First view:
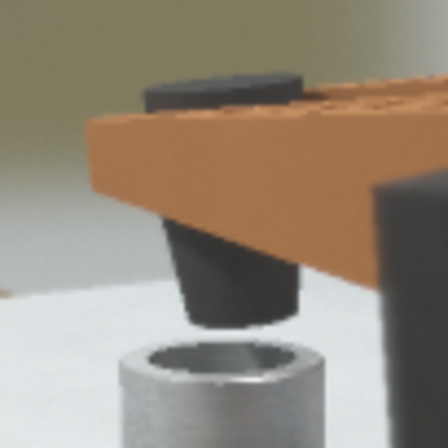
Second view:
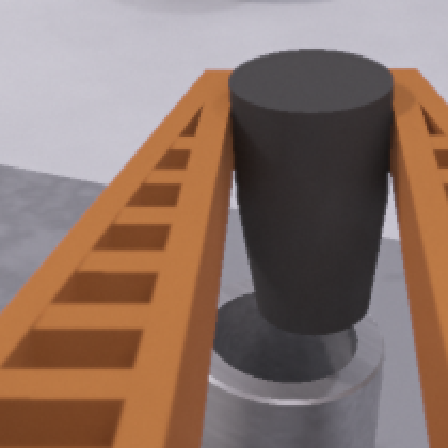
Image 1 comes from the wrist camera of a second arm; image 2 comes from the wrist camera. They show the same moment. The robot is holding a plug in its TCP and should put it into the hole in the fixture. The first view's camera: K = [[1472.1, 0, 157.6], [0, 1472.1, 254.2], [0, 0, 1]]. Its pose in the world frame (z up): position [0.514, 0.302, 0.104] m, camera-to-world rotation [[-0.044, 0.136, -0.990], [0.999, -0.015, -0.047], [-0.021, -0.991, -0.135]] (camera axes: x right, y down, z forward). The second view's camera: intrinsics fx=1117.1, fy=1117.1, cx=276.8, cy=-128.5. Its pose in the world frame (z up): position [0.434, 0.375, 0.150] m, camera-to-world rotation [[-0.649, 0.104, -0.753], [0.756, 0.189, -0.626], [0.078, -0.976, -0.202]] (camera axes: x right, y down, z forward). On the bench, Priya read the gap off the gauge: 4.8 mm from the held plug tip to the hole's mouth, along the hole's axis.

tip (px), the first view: x=242, y=315
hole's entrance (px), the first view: x=221, y=357
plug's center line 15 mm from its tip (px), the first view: x=232, y=195
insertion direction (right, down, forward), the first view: [0.02, 0.99, 0.13]
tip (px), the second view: x=313, y=301
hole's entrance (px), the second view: x=282, y=333
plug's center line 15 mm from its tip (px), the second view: x=312, y=187
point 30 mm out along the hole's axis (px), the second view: x=303, y=105
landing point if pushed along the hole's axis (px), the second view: x=309, y=336
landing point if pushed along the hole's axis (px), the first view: x=243, y=353

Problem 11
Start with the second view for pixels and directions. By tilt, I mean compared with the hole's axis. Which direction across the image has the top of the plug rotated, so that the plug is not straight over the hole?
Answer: Left

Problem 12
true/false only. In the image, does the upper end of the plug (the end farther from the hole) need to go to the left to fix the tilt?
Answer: false

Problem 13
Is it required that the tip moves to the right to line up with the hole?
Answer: no

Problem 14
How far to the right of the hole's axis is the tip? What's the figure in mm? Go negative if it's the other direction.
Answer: 3.3

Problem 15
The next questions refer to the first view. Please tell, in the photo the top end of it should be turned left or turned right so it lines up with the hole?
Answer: right

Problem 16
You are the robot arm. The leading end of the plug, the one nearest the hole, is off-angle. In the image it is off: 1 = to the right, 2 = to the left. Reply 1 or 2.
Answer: 1
